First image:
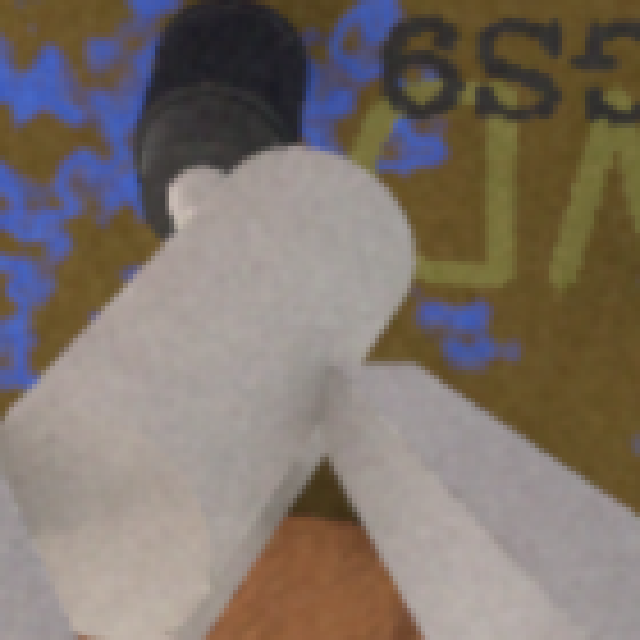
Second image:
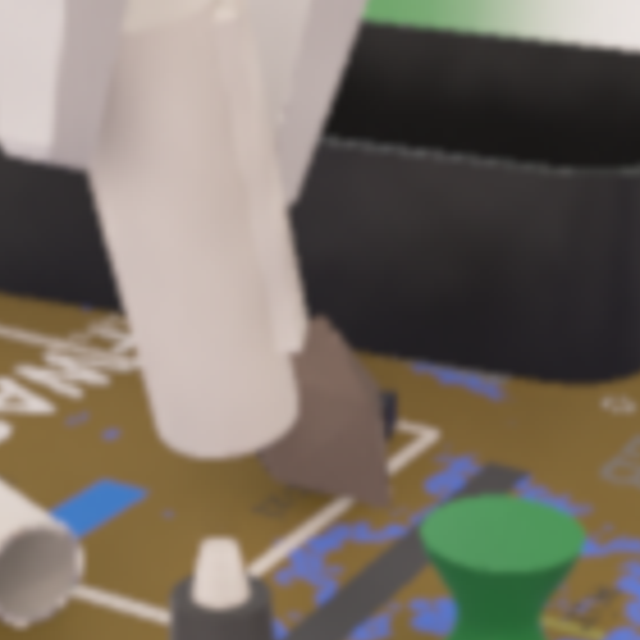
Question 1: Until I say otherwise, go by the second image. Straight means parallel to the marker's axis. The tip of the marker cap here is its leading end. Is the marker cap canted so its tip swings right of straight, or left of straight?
Right
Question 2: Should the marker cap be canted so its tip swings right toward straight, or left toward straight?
Left
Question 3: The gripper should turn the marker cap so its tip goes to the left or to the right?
So the tip goes to the left.
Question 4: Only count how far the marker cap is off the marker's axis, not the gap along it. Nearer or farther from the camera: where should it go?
nearer
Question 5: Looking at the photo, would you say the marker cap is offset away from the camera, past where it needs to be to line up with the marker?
Yes
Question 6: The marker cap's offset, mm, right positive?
1.7 mm
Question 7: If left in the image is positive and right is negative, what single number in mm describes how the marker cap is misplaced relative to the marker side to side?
-1.7 mm
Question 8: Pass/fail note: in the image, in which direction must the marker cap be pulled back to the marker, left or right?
Left
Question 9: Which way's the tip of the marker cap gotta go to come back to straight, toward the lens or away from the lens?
Toward
